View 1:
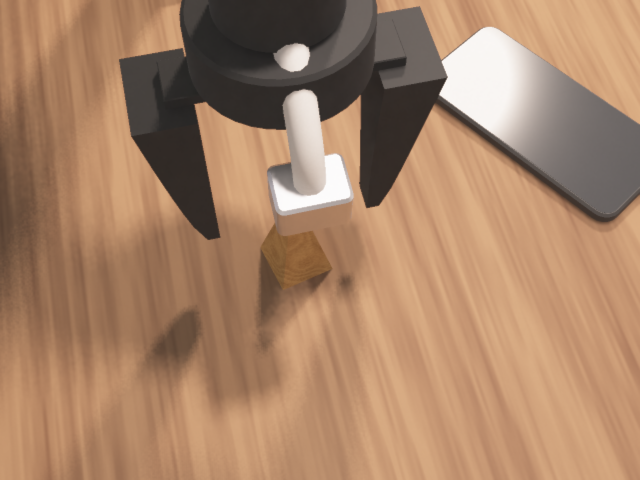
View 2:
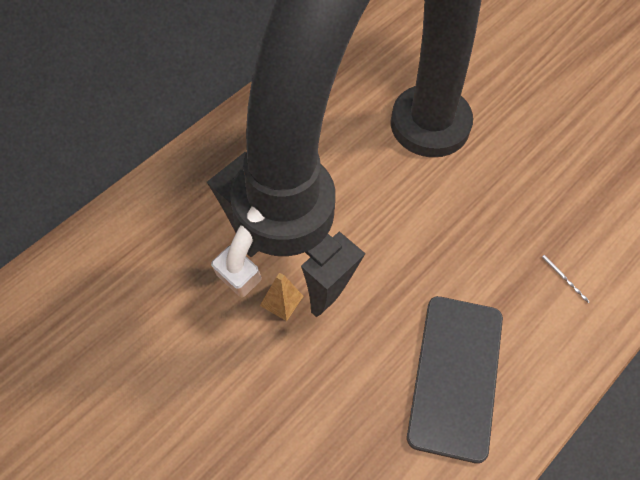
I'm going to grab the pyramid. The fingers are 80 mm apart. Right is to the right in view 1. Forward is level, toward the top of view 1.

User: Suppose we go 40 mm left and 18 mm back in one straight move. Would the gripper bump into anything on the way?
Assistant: Yes.
